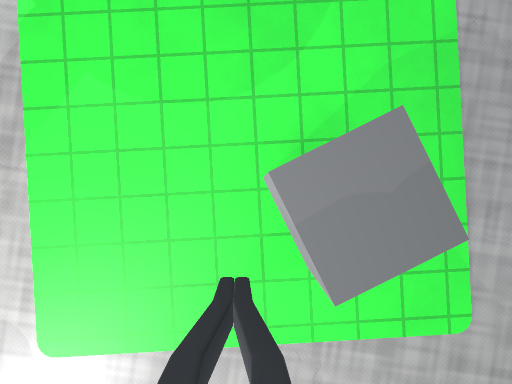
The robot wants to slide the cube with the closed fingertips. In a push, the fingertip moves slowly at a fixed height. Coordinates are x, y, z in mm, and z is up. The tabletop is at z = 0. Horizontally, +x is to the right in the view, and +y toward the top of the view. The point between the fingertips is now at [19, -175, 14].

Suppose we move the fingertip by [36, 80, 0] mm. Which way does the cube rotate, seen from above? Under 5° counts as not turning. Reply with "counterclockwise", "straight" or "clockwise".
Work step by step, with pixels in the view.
The push goes from [234, 290] to [299, 146].
In the view, it goes mostly up.
The center of mass is at [345, 202]. Projected to the push's height, it's at [336, 201].
The push's line passes left of the center of mass.
Pushing up, left of the center of mass, turns it clockwise.
Answer: clockwise
